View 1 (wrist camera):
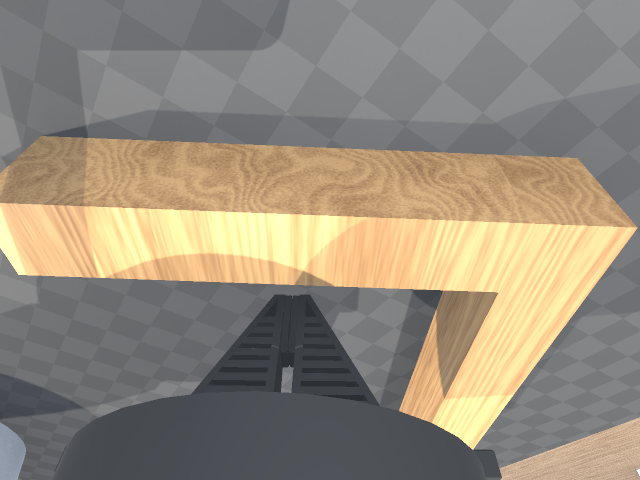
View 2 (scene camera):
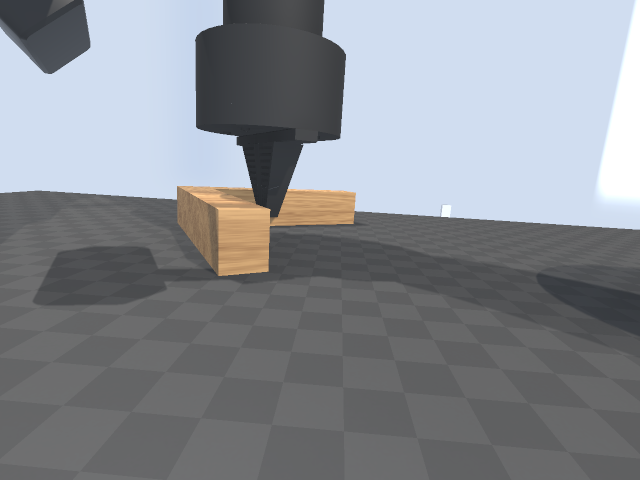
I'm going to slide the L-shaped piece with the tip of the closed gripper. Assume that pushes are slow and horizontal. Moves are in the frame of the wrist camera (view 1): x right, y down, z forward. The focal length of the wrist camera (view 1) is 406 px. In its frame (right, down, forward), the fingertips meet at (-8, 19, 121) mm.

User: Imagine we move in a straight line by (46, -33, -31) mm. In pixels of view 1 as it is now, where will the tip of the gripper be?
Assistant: (492, 175)

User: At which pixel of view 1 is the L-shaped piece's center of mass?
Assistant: (395, 303)

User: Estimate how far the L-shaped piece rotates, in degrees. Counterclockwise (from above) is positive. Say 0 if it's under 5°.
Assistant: -17
